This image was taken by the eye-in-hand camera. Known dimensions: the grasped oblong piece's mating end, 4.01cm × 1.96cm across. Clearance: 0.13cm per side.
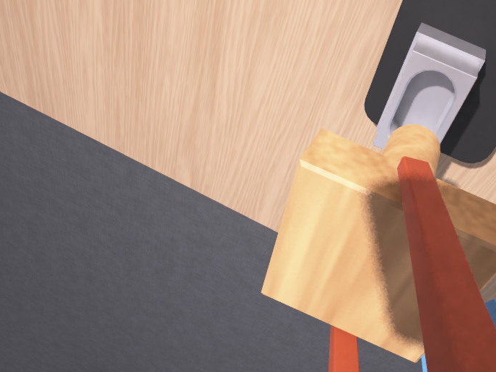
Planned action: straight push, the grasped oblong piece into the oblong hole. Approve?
Yes. It's lined up and straight, so guide it straight in.
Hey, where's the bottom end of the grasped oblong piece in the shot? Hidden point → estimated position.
[402, 168]
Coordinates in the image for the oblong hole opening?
[420, 114]
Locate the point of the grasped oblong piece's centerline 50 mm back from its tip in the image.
[374, 253]
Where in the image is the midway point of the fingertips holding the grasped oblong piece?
[372, 238]
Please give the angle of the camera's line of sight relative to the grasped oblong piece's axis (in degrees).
32°
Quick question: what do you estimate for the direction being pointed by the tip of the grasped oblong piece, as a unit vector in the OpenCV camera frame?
[0.29, -0.61, 0.73]
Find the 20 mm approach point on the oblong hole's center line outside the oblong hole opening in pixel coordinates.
[413, 133]
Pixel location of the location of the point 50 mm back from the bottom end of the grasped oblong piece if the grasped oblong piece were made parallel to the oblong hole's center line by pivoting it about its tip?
[374, 253]
